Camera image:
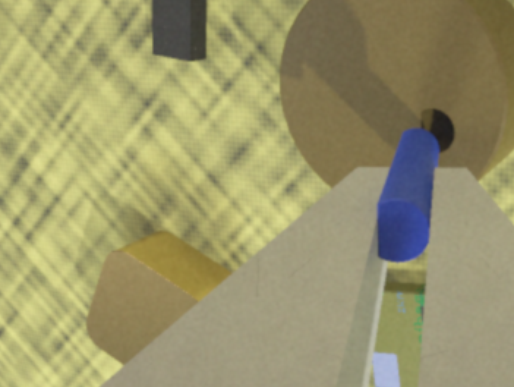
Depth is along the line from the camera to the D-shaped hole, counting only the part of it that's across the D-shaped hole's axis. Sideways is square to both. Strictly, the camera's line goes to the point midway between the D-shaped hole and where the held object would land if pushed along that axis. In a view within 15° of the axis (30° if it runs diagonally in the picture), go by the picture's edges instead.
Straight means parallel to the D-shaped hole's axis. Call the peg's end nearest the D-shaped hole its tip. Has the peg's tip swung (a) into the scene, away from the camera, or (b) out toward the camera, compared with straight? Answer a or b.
a

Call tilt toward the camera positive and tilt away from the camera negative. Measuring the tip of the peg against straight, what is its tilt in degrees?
-17.2°

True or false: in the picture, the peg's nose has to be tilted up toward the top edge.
False

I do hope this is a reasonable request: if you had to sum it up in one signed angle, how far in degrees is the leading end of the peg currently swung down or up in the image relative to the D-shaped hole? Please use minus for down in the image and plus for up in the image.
+9.2°

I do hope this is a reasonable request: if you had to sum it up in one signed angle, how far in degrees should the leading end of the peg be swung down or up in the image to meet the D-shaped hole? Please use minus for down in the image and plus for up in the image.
-9.2°

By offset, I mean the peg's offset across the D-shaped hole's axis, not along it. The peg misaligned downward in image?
Yes

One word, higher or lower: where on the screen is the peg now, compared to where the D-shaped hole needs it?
lower

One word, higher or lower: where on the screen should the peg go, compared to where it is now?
higher

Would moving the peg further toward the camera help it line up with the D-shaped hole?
Yes

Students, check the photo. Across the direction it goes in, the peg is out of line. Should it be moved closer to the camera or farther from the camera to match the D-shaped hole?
Closer
